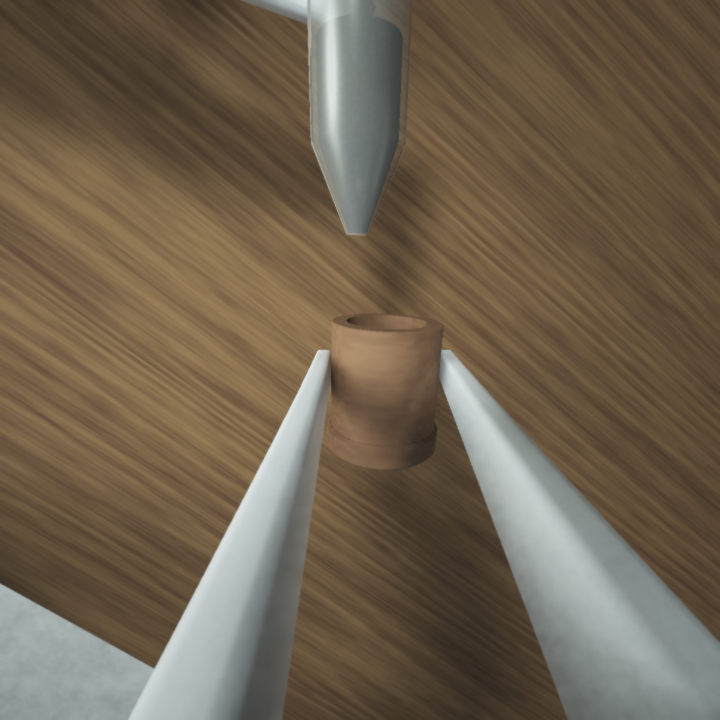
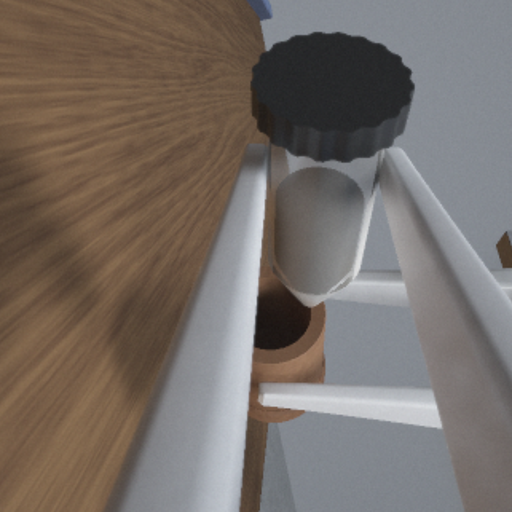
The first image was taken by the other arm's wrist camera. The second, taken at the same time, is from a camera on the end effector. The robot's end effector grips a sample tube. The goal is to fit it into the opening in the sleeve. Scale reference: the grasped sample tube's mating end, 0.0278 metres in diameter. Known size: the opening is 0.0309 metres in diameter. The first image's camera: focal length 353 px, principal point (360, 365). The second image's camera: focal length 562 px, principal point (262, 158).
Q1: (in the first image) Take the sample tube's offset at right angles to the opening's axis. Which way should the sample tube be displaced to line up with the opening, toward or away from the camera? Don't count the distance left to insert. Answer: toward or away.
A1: away
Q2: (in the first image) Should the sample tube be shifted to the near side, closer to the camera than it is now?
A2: No
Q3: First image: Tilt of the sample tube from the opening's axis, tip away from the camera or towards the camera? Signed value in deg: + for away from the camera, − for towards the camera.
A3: 2
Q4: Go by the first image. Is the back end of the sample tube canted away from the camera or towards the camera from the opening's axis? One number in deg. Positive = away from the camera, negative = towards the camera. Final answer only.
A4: -2
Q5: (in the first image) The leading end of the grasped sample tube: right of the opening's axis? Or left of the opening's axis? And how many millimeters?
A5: left, 11.4 mm
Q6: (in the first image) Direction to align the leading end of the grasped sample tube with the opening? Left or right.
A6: right
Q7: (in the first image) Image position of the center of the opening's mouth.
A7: (387, 321)
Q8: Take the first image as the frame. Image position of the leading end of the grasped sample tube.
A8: (357, 235)
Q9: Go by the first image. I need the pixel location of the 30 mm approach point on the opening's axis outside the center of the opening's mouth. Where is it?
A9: (391, 237)
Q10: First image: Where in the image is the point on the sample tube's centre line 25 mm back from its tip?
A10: (358, 145)
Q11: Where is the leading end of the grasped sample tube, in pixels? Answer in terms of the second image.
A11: (309, 297)
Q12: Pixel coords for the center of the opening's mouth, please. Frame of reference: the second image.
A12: (270, 311)
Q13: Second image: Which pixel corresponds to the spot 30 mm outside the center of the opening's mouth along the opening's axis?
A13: (268, 266)
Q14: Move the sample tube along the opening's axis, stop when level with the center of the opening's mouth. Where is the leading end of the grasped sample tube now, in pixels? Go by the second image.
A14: (308, 340)
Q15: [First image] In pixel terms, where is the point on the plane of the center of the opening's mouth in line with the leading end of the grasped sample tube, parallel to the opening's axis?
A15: (355, 327)
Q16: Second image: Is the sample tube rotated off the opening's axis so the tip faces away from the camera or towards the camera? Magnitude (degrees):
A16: away, 1 degree
